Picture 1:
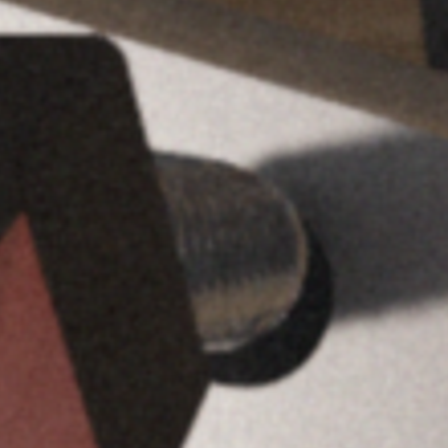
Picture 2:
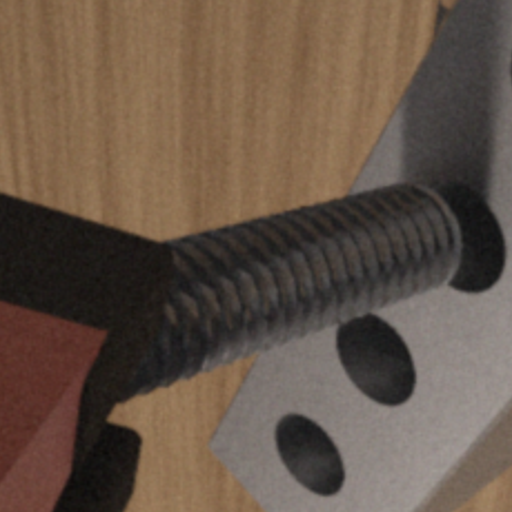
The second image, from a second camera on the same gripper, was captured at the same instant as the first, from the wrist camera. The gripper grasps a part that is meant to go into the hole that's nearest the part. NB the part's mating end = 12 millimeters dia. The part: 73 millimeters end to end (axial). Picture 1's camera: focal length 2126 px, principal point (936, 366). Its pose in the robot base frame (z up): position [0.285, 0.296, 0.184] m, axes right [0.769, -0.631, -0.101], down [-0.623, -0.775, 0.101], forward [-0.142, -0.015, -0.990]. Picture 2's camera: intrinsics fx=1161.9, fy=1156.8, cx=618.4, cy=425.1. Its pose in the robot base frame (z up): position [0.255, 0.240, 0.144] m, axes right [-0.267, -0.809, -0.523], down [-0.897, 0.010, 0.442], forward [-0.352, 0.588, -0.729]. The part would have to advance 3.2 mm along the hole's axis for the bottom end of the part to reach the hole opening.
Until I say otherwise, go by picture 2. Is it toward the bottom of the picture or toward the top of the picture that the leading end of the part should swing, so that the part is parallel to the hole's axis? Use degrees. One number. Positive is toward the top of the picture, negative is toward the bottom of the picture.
+7
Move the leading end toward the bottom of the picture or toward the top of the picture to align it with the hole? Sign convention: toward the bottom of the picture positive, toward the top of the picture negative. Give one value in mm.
+2.0
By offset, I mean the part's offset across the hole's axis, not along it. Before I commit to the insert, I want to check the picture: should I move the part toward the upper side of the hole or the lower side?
Move it toward the lower side in the picture.
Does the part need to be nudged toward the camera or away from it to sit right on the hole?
Toward it
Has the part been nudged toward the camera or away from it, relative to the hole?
Away from it
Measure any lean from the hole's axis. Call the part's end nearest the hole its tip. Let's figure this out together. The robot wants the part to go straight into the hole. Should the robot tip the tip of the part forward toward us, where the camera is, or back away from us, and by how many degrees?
Forward toward us, 2 degrees.
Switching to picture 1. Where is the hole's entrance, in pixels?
(239, 291)
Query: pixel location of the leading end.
(216, 255)
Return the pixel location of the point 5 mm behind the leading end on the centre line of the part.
(188, 253)
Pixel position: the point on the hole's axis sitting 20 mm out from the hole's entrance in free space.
(84, 315)
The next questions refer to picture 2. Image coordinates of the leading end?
(421, 235)
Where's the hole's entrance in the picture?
(458, 238)
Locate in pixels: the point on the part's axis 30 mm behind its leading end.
(186, 306)
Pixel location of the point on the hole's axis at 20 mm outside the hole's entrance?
(326, 306)
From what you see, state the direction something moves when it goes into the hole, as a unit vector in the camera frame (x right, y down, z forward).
[0.52, -0.44, 0.73]
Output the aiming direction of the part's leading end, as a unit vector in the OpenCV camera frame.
[0.54, -0.33, 0.77]
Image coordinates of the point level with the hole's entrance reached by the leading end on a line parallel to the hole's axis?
(440, 226)
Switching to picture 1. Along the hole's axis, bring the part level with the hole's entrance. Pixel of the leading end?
(238, 252)
